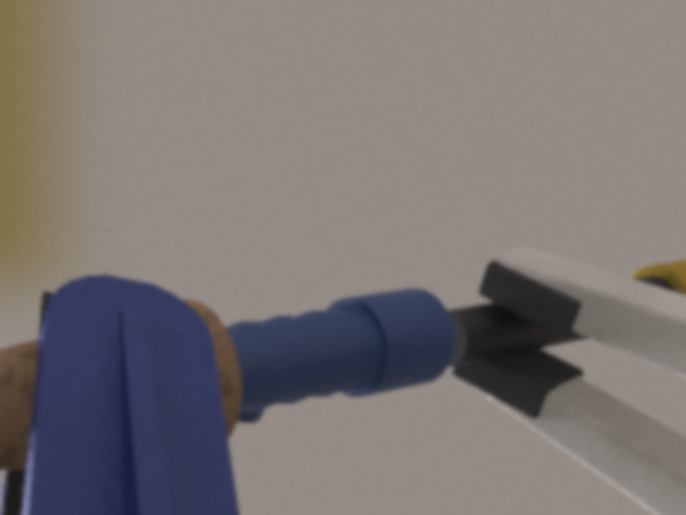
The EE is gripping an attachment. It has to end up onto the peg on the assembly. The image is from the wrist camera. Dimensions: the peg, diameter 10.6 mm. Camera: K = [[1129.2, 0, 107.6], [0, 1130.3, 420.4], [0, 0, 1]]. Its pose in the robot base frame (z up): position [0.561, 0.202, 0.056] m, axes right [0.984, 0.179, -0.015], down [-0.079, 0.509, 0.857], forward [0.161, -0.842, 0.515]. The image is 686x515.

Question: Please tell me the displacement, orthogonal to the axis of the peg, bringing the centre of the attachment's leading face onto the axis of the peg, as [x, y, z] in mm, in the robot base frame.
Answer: [-1.7, -3.4, 4.0]
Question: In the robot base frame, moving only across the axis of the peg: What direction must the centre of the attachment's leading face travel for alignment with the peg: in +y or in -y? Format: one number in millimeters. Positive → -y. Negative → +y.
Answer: 3.4
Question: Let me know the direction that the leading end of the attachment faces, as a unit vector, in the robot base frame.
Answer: [0.93, -0.35, 0.10]
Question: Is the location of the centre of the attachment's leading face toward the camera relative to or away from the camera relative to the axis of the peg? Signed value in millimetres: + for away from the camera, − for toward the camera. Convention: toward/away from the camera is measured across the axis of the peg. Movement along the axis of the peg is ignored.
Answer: -5.3
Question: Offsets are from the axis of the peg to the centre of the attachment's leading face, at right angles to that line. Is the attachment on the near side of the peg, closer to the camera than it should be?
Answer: Yes
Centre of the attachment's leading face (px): (418, 335)
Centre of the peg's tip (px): (444, 339)
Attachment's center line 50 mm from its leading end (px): (186, 377)
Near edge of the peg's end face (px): (465, 335)
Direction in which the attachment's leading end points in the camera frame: [0.85, -0.17, 0.50]
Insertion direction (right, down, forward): [0.85, -0.17, 0.50]
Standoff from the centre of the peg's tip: 11.9 mm
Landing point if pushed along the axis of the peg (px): (464, 327)
